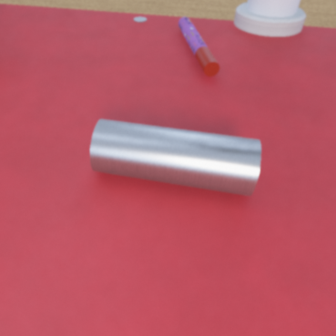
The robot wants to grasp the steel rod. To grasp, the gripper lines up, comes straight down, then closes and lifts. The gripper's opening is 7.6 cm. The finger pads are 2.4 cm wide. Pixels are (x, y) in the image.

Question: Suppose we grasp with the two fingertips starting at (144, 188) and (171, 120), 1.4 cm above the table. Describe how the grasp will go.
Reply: It's held firmly, and lifts cleanly.
